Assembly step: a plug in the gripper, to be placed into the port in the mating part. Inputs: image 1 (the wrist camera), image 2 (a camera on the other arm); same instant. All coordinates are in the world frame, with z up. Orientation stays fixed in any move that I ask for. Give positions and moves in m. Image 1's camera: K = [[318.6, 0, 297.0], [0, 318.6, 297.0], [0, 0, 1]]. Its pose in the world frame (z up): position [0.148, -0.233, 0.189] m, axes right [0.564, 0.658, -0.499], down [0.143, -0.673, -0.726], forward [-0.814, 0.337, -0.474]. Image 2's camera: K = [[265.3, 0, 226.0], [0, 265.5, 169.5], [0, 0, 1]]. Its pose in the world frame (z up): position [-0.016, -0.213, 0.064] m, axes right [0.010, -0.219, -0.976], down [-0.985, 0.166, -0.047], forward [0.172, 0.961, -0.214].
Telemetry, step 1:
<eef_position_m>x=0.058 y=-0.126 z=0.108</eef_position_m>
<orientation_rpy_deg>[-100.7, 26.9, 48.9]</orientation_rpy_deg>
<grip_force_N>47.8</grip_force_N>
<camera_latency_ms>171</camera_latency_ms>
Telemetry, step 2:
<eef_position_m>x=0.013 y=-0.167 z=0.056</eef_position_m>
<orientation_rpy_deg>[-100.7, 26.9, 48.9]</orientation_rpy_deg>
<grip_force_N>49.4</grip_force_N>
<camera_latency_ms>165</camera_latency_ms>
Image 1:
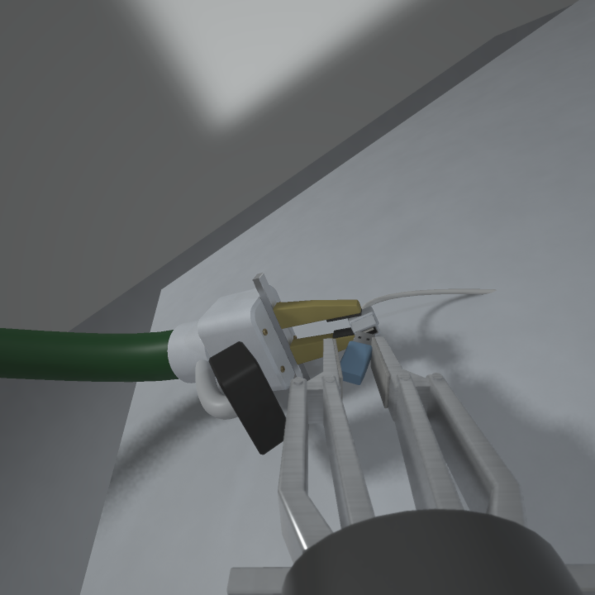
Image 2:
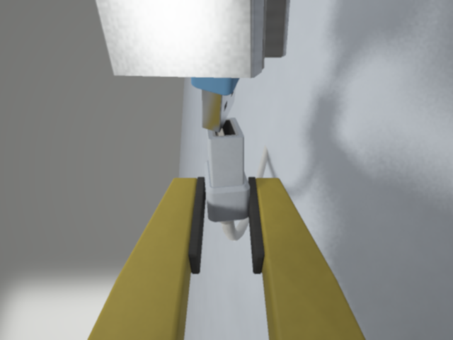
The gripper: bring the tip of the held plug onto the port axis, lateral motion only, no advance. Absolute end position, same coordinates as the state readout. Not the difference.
x=0.014 y=-0.166 z=0.055
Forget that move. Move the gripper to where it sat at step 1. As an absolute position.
x=0.058 y=-0.126 z=0.108
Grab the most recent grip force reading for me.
49.4 N
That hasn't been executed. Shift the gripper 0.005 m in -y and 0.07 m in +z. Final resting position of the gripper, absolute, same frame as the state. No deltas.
x=0.013 y=-0.172 z=0.126
